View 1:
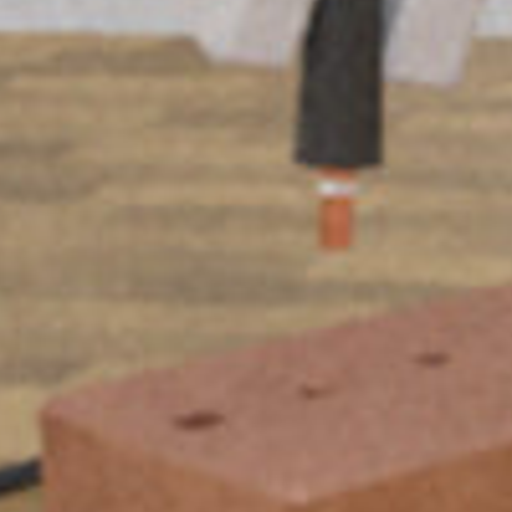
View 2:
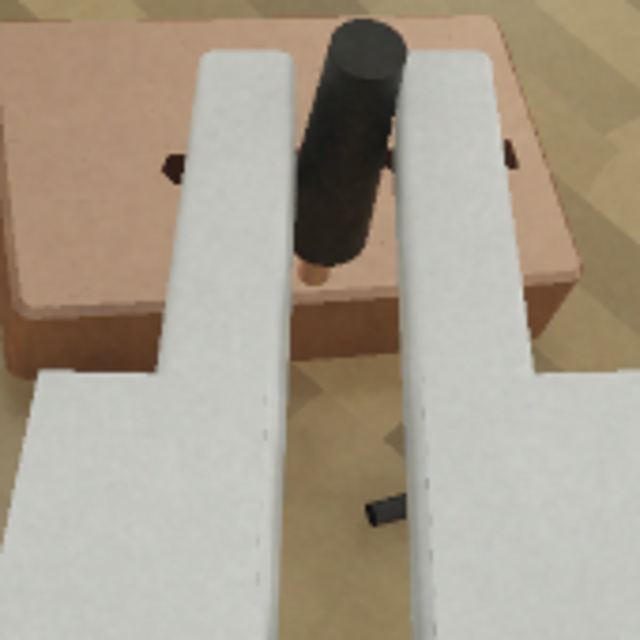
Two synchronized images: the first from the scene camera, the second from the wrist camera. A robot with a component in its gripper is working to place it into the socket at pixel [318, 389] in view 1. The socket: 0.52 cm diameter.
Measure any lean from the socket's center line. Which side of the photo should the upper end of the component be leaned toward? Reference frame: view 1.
The left.
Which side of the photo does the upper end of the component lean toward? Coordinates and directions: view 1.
The right.
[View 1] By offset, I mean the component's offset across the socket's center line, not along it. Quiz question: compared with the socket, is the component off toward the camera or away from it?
Away from it
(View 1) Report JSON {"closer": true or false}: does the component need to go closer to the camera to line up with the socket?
{"closer": true}
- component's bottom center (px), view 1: (334, 246)
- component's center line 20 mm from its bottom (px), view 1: (340, 101)
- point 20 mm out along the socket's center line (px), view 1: (311, 234)
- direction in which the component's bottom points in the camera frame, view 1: [-0.05, 1.00, 0.07]
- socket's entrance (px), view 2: (397, 159)
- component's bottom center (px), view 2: (313, 273)
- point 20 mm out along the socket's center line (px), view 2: (430, 85)
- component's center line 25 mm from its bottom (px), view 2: (337, 173)
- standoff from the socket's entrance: 9.9 mm
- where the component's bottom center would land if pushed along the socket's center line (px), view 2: (299, 306)
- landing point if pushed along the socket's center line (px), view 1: (337, 317)
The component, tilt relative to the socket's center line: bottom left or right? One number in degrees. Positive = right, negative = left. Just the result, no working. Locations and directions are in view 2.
5
